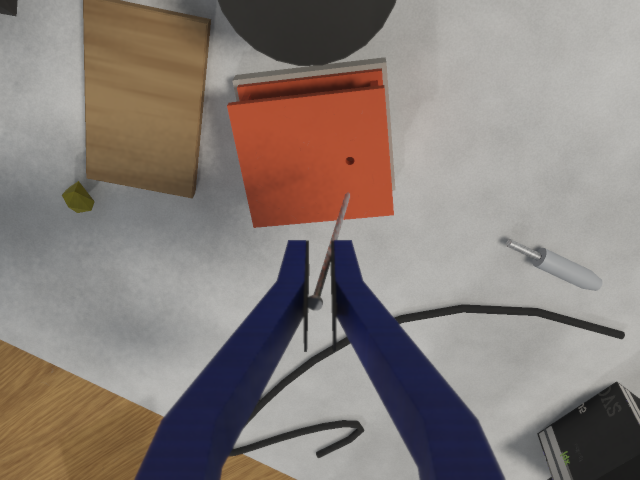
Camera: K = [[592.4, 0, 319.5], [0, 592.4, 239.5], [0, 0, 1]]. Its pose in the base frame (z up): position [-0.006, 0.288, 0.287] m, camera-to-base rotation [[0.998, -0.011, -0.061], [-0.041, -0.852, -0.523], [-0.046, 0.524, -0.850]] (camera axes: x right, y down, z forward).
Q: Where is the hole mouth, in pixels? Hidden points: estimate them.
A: [349, 160]

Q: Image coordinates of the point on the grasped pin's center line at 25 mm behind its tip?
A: [337, 227]

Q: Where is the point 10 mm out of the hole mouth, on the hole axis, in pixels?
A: [349, 171]

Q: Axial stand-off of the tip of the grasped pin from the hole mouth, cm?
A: 3.0 cm

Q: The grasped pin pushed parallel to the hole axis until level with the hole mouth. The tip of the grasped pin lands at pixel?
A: [348, 156]

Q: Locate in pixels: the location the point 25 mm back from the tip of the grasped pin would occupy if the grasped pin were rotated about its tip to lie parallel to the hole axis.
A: [348, 228]

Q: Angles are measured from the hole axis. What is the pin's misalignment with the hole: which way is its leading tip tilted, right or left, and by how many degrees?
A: Right, 7 degrees

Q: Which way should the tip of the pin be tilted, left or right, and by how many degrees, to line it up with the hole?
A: Left, 7 degrees

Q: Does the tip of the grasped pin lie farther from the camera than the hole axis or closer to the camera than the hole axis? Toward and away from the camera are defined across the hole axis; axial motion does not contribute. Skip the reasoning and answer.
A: Closer

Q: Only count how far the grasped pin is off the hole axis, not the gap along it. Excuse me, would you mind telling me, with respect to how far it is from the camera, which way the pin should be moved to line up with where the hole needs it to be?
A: Farther from the camera

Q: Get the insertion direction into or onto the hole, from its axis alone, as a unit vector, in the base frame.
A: [0.00, 0.00, -1.00]

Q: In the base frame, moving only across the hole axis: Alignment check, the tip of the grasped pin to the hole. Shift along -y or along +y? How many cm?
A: 0.2 cm -y

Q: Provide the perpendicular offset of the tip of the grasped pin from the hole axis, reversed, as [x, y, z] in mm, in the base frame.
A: [0.4, -1.7, 0.0]

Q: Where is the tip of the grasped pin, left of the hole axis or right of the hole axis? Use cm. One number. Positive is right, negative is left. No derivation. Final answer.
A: 0.0

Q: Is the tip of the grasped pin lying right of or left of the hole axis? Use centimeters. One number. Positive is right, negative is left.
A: 0.0

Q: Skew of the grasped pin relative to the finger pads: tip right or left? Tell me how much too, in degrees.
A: 10° right
